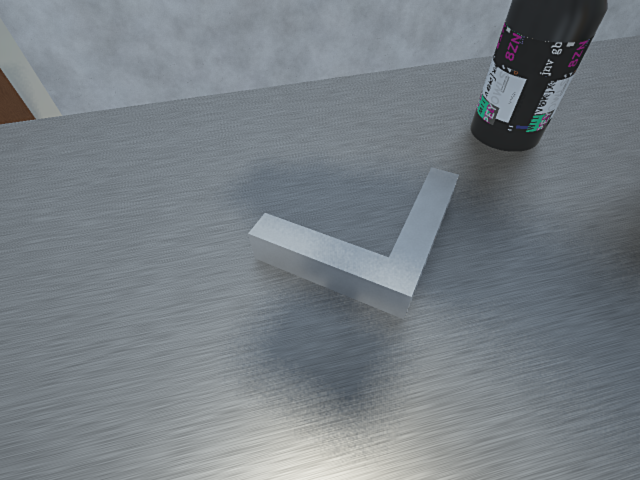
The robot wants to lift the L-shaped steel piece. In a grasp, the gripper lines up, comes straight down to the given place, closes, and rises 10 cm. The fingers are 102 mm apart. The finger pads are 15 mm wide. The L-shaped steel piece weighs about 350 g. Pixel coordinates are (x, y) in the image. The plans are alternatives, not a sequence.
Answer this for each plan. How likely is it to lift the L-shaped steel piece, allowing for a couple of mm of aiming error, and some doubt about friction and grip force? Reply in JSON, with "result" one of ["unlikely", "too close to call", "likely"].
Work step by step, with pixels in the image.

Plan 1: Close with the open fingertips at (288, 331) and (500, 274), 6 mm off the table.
Way in: clear.
The fingers overlap it by 13 mm from their tips.
They meet a corner or a slope.
That's too steep for friction to hold.
Answer: {"result": "unlikely"}

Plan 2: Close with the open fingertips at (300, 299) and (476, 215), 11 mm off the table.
Way in: clear.
The fingers overlap it by 9 mm from their tips.
They meet a corner or a slope.
That's too steep for friction to hold.
Answer: {"result": "unlikely"}

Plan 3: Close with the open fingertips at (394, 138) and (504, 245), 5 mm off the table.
Way in: clear.
The fingers overlap it by 15 mm from their tips.
They meet a corner or a slope.
That's too steep for friction to hold.
Answer: {"result": "unlikely"}

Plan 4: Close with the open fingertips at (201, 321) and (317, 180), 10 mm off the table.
Way in: clear.
The fingers overlap it by 10 mm from their tips.
Width at the pads: 15 mm
Once gripped, the pads press on it head-on.
Weight: about 350 g
Center of mass: (375, 245), 54 mm horizontally from the middle of where it's gripped
The pads can hold that.
Answer: {"result": "likely"}

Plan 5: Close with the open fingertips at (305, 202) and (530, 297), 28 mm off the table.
Way in: clear.
Between the pads: nothing. They close 9 mm short of it.
Answer: {"result": "unlikely"}

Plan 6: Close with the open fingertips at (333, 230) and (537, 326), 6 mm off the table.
Way in: clear.
The fingers overlap it by 14 mm from their tips.
Width at the pads: 15 mm
Once gripped, the pads press on it head-on.
Weight: about 350 g
Center of mass: (375, 245), 18 mm horizontally from the middle of where it's gripped
The pads can hold that.
Answer: {"result": "likely"}

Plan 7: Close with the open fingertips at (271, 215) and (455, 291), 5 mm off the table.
Way in: clear.
The fingers overlap it by 15 mm from their tips.
Width at the pads: 15 mm
Once gripped, the pads press on it head-on.
Weight: about 350 g
Center of mass: (375, 245), 20 mm horizontally from the middle of where it's gripped
The pads can hold that.
Answer: {"result": "likely"}

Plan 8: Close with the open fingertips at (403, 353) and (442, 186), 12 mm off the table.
Way in: a finger hits the L-shaped steel piece at (445, 171).
Answer: {"result": "unlikely"}
